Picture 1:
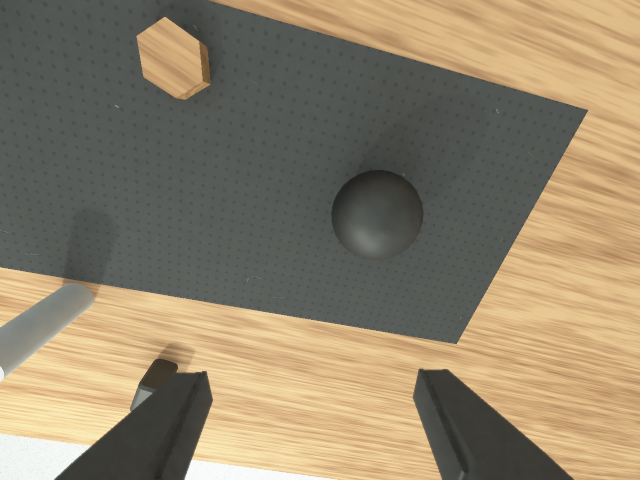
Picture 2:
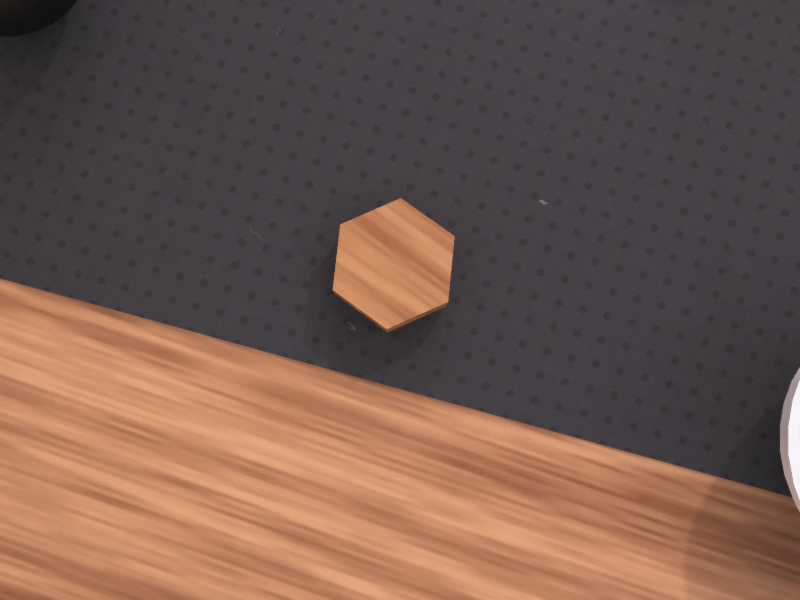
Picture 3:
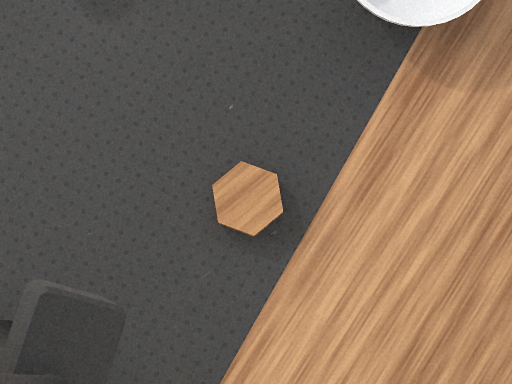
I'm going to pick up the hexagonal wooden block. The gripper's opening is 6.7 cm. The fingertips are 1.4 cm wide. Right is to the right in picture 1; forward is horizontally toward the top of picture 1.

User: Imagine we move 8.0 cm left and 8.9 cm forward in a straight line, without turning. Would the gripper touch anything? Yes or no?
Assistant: No
